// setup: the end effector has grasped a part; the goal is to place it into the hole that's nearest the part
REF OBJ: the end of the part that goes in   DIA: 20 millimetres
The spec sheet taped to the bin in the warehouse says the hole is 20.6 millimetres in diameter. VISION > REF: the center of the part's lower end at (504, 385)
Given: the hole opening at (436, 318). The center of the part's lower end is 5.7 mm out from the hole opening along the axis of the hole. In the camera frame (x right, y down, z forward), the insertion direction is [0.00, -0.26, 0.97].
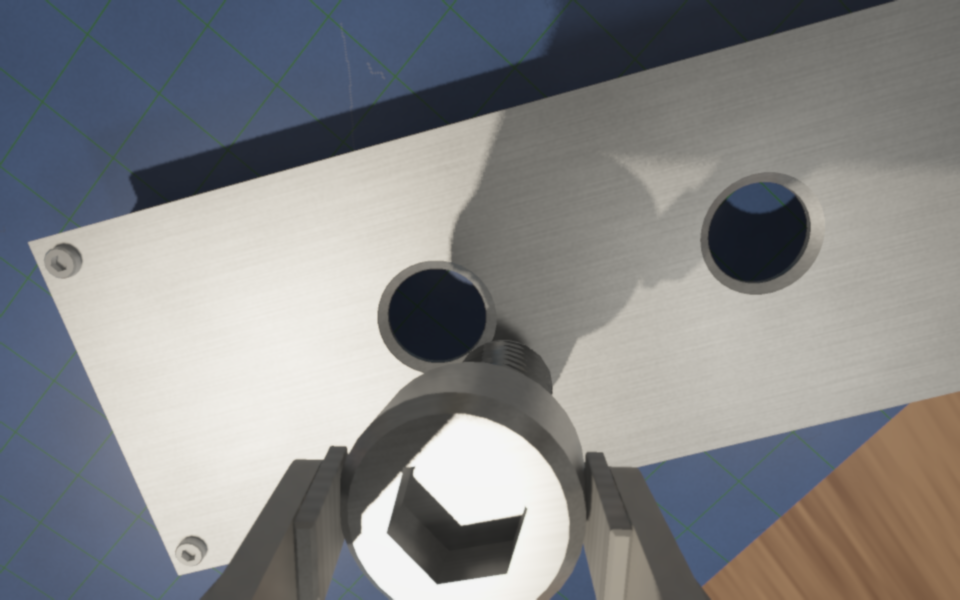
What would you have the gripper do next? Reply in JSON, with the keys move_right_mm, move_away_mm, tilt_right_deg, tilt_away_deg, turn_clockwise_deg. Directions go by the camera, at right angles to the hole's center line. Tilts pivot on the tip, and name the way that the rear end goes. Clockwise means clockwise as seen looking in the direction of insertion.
{"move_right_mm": -14.5, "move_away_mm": -11.7, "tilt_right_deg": 8, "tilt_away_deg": 5, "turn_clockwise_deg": 0}
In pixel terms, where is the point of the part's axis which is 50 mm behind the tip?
(462, 500)
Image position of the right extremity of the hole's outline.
(486, 321)
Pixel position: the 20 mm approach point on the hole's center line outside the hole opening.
(429, 351)
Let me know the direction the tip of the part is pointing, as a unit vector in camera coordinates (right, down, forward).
[0.14, -0.17, 0.98]
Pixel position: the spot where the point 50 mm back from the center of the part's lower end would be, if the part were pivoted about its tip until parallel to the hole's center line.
(518, 536)
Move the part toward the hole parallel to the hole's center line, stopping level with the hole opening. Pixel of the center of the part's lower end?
(503, 375)
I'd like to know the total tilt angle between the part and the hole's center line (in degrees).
10 degrees
